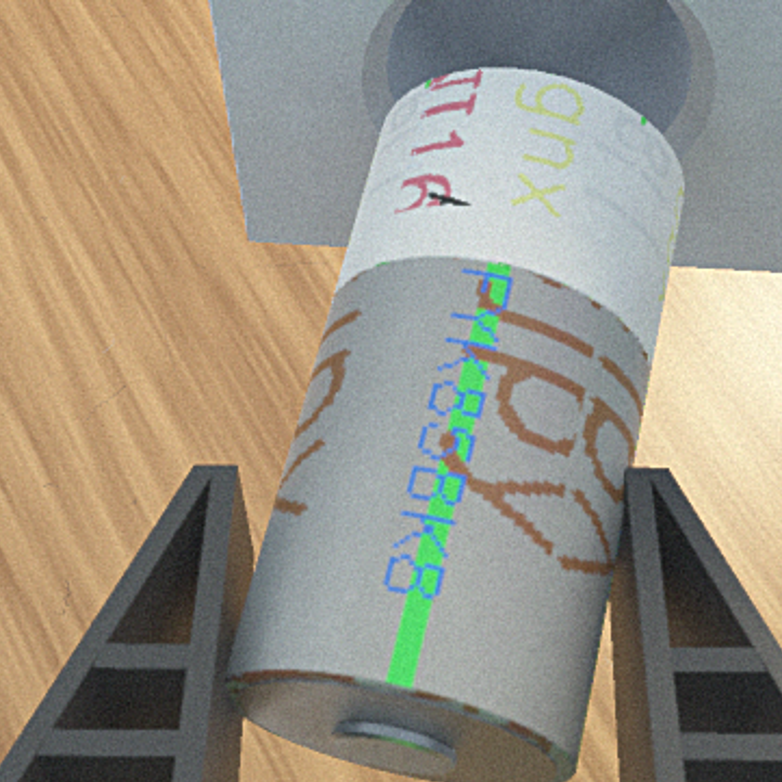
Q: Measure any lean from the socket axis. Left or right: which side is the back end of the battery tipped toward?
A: Left

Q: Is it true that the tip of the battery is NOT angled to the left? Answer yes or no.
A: yes

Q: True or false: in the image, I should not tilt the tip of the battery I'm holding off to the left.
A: False

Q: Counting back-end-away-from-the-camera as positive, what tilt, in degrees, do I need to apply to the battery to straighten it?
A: -7 degrees

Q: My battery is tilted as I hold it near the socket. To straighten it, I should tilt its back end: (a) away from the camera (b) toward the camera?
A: b
